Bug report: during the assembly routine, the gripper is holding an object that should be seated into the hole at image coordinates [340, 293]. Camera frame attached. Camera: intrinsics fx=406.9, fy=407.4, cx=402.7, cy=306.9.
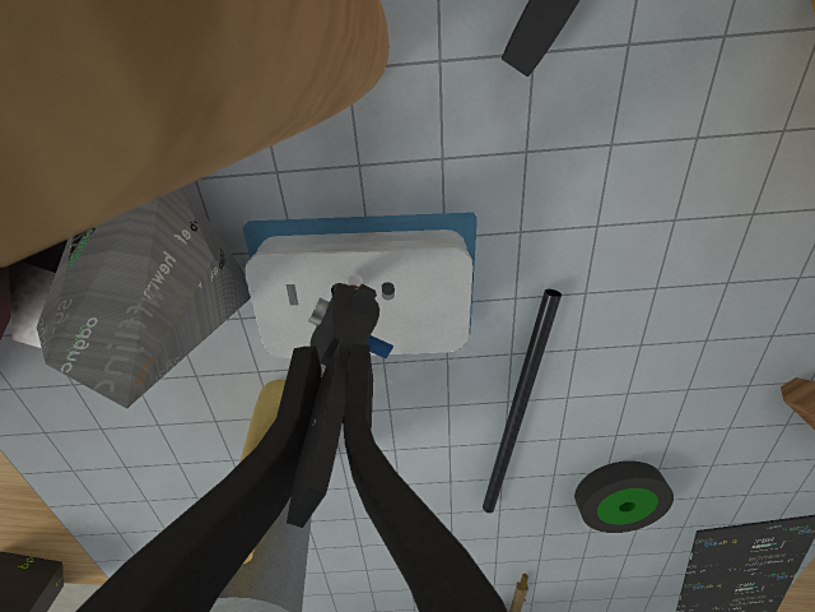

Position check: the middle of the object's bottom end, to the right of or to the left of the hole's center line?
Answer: right
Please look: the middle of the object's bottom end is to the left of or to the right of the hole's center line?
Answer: right
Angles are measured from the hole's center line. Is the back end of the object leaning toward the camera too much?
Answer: Yes
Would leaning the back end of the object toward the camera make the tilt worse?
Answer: Yes
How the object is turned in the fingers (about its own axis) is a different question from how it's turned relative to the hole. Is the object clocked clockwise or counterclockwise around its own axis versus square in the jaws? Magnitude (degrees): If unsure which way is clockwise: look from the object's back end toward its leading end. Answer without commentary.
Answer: clockwise, 31 degrees
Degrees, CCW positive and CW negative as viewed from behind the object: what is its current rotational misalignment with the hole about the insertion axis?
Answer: -31°
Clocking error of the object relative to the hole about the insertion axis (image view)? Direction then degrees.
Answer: CW 31 deg
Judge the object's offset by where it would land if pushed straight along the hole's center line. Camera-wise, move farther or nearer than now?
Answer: Farther
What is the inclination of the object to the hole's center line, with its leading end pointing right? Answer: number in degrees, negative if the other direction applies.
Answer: 1
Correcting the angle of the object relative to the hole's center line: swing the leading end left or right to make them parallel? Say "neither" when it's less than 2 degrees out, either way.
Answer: neither
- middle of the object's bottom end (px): [354, 283]
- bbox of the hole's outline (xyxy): [331, 283, 348, 302]
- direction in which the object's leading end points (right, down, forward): [-0.02, -0.47, 0.88]
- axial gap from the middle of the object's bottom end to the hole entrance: 1.4 mm
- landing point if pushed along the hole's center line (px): [354, 280]
